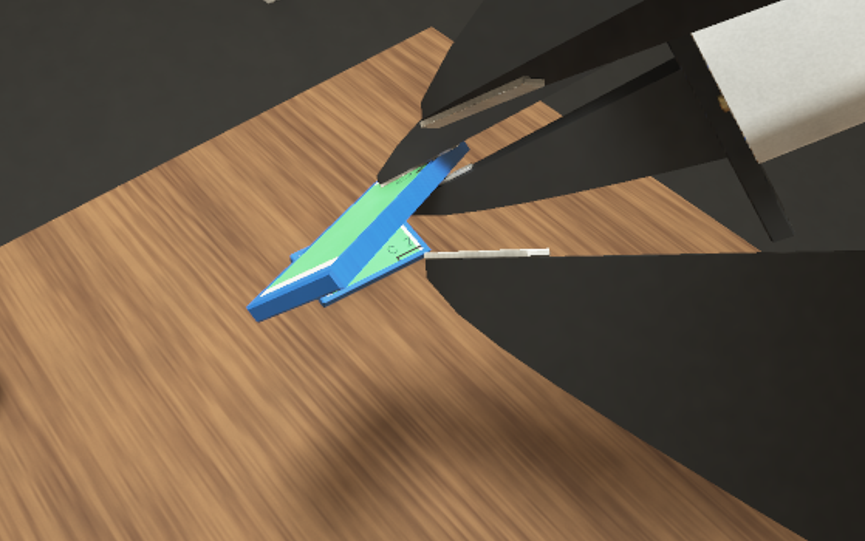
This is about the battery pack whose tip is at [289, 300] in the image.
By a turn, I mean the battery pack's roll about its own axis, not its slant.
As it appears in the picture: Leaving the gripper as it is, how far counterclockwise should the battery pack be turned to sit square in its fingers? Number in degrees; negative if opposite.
-2
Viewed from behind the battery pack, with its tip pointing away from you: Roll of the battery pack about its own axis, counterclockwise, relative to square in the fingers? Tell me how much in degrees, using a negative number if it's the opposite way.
-2
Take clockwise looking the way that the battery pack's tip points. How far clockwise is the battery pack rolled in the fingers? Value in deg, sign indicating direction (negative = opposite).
2
